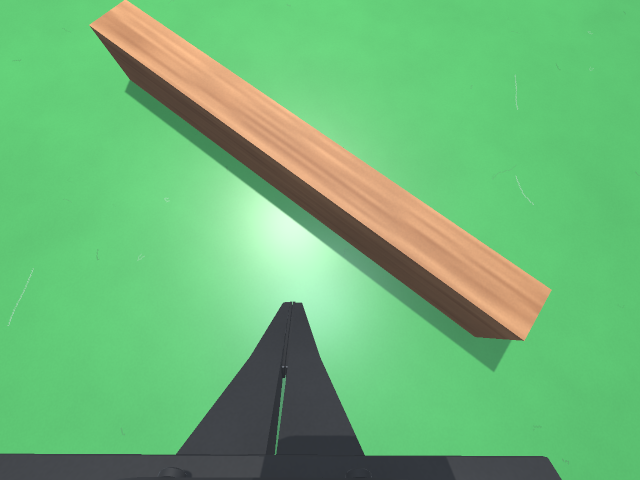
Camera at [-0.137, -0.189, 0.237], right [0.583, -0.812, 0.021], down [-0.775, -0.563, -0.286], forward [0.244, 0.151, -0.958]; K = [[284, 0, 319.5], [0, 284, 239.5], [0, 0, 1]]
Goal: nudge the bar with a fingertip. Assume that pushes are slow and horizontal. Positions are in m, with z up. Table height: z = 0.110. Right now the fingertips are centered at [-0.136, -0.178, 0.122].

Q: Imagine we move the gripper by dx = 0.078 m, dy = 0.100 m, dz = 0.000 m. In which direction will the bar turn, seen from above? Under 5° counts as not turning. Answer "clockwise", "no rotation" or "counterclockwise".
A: clockwise
